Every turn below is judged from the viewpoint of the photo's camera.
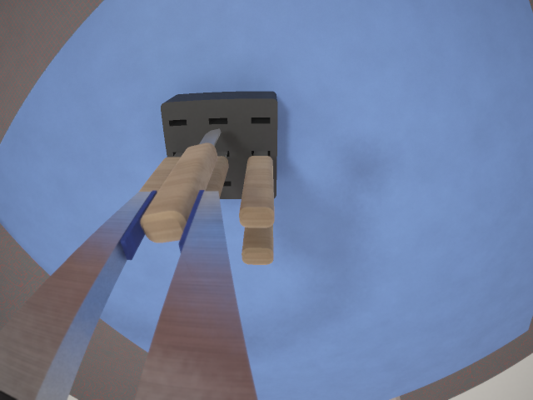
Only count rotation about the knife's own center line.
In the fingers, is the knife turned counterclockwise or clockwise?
Counterclockwise
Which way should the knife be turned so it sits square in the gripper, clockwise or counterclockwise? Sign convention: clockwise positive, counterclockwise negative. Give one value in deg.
+11
